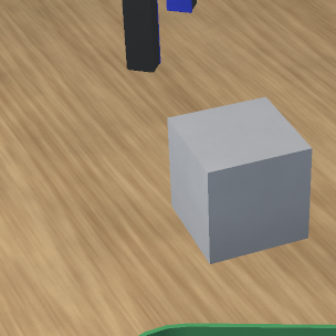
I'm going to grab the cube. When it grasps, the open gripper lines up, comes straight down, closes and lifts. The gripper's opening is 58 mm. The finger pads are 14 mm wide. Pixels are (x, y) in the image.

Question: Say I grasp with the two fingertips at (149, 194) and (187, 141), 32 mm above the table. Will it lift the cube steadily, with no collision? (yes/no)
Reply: no
